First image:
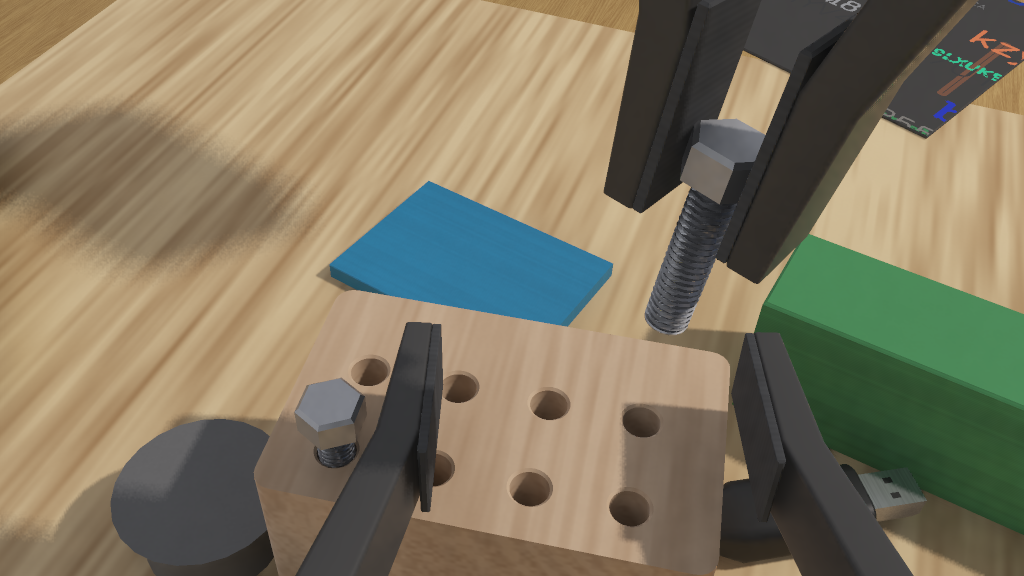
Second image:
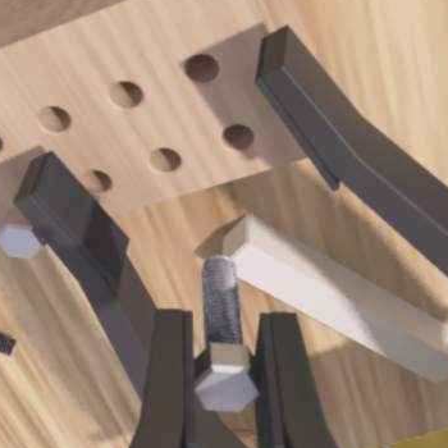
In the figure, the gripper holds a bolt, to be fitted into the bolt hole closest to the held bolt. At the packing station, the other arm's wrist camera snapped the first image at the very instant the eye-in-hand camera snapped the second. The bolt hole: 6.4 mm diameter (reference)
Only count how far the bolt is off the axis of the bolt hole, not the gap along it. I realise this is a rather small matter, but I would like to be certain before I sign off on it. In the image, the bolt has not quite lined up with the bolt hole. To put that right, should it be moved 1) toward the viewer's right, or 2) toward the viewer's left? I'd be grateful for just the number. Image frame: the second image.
1

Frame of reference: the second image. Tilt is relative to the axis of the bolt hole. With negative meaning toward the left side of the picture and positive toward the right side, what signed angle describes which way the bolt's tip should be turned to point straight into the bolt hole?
+5°

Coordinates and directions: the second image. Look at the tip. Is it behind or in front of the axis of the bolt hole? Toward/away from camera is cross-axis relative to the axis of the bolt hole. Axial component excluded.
In front

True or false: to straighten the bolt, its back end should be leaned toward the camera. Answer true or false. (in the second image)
false
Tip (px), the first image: [665, 320]
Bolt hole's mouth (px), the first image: [630, 506]
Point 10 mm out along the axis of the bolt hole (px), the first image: [638, 468]
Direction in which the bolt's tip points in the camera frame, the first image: [-0.17, 0.73, 0.66]
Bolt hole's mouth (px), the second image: [237, 138]
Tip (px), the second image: [219, 268]
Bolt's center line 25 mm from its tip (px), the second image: [225, 376]
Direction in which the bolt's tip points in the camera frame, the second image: [0.02, -0.64, 0.77]
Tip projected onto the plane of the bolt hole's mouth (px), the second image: [229, 126]
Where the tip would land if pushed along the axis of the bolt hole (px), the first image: [629, 487]

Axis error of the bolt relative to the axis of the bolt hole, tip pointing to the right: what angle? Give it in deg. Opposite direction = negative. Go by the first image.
-7

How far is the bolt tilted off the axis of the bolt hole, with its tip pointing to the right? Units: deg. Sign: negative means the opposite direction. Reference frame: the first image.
-7

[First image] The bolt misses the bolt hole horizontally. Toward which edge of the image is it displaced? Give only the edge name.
left
